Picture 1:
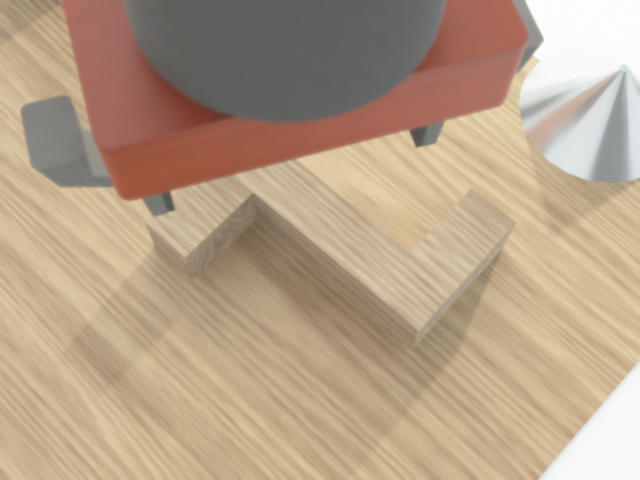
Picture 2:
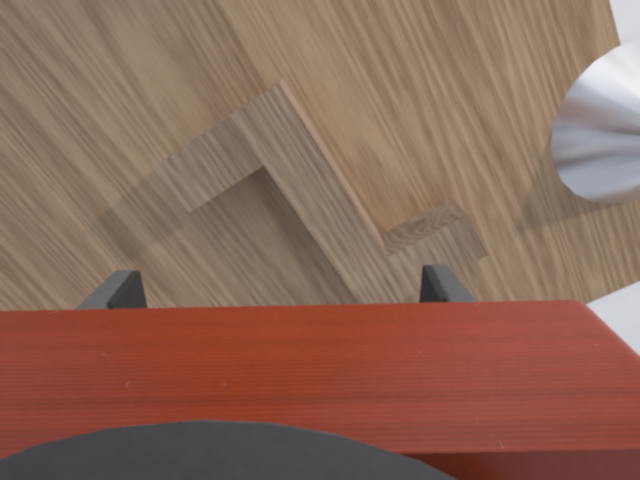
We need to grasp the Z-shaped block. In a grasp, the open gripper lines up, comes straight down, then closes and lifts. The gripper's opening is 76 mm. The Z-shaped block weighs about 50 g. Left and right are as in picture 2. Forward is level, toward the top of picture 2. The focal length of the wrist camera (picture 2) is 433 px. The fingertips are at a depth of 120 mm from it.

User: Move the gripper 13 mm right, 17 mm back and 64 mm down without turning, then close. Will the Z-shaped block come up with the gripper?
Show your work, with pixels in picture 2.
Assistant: Open fingertips: (235, 247) and (412, 244)
Their height above the table: 14 mm
Way in: a finger hits the Z-shaped block at (419, 240).
Answer: No

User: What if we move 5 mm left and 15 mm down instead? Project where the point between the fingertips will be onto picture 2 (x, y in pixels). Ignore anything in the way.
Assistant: (269, 264)

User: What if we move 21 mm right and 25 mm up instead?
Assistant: (367, 346)
